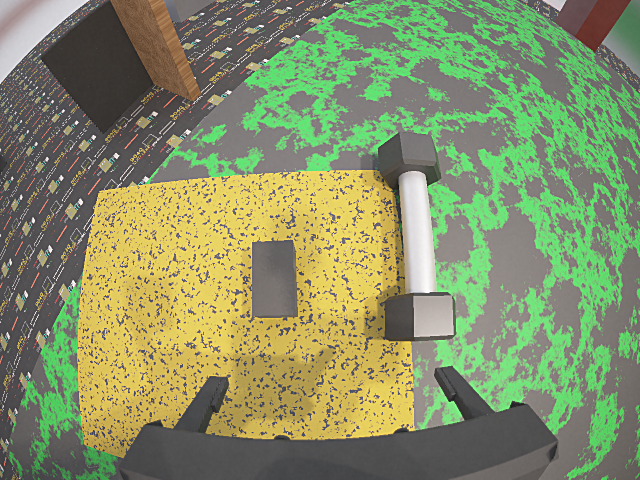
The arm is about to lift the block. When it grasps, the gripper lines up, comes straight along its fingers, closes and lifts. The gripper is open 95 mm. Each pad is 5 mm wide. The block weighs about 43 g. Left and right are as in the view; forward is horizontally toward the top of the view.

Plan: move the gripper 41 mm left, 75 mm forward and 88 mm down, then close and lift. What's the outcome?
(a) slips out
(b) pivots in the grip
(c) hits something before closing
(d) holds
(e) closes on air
d

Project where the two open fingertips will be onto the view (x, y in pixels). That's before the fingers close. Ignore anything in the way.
(217, 265) and (335, 263)

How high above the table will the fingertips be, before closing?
13 mm
